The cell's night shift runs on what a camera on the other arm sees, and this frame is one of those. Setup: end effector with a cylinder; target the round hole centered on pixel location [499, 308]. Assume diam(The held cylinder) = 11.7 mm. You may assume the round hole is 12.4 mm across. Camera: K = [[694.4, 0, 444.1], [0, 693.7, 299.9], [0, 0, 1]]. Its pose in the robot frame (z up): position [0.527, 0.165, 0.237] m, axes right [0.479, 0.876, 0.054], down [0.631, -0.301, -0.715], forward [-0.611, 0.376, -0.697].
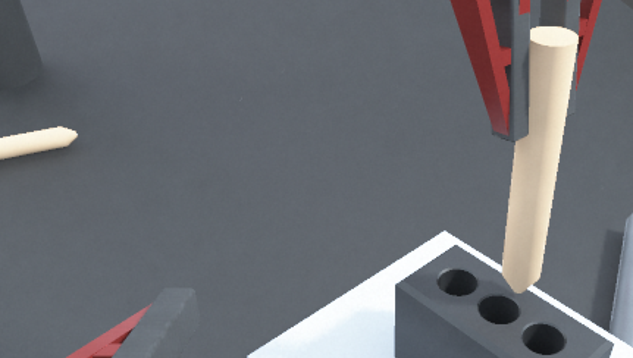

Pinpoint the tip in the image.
(518, 289)
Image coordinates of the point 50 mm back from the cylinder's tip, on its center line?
(538, 144)
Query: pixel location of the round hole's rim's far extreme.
(501, 294)
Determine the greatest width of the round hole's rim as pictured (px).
41 px
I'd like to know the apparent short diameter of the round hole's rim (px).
28 px
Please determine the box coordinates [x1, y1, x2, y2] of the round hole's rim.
[478, 294, 519, 323]
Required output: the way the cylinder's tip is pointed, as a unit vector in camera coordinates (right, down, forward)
[-0.03, 0.73, 0.68]
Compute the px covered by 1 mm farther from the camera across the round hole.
2.3
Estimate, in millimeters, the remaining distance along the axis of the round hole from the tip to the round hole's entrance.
2.7 mm
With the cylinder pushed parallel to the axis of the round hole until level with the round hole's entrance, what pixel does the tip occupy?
(517, 296)
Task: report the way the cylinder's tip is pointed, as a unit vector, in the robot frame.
[0.03, 0.01, -1.00]
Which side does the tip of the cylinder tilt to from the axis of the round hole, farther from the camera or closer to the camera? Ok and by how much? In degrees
Closer, 1°
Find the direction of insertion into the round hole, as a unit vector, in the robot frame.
[0.00, 0.00, -1.00]
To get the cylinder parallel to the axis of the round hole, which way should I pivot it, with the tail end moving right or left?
Right
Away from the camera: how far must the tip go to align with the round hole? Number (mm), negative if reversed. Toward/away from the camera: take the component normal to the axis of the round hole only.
-6.7
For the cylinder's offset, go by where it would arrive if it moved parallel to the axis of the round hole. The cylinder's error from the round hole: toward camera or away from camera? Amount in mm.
Away from camera, 6.7 mm.
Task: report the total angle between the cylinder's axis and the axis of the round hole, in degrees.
2°
